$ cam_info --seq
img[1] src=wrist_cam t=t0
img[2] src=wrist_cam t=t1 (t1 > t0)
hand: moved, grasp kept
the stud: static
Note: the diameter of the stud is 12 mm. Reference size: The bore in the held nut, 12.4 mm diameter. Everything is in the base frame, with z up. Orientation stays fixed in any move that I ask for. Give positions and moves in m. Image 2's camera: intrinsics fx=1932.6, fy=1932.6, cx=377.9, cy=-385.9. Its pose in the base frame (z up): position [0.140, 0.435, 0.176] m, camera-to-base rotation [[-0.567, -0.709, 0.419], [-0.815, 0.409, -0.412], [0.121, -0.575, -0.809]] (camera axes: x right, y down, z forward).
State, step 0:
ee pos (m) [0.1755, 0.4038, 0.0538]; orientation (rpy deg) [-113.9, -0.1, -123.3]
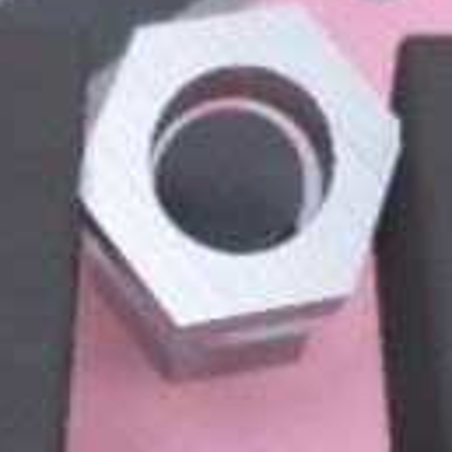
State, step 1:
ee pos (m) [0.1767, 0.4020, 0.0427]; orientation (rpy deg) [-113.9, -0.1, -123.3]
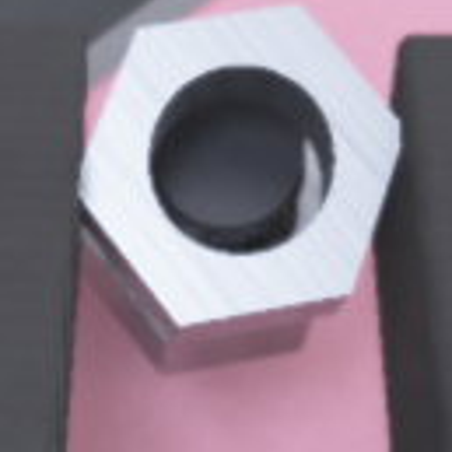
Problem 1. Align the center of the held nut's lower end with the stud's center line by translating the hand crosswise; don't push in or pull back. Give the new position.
[0.1796, 0.4005, 0.0427]

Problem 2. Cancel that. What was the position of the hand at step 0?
[0.1755, 0.4038, 0.0538]
